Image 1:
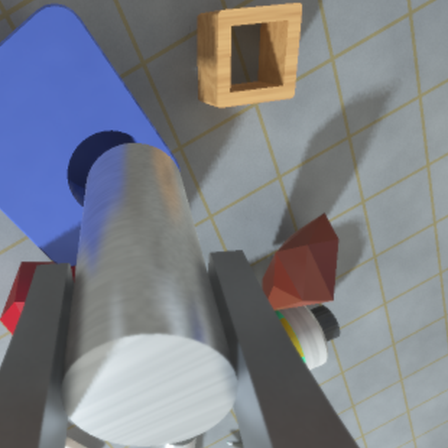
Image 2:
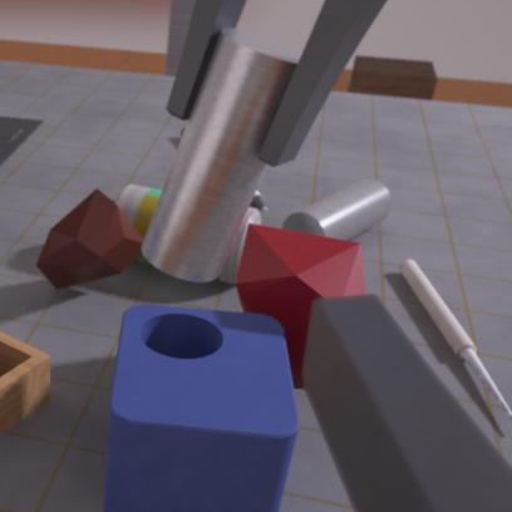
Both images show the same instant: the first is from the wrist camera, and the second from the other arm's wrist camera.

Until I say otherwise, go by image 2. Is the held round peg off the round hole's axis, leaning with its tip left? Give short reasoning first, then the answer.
Tip at (180, 259)
50 mm back along its center line: (241, 109)
If it were straight, that would be at (197, 101)
The difference has a component of 44.9 px right
At about 3.59 px/mm, that's 44.9 / 3.59 = 12.5 mm
Its back end leans asin(12.5 / 50) = 14° that way, so its tip points left
=> Yes
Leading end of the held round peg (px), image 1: (134, 189)
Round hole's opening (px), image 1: (110, 174)
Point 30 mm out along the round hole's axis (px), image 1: (130, 203)
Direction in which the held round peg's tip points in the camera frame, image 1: [-0.03, -0.60, 0.80]
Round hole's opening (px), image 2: (181, 335)
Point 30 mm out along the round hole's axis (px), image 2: (190, 256)
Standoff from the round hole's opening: 30.0 mm
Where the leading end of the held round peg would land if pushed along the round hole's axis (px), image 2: (171, 338)
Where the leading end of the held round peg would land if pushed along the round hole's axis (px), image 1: (113, 163)
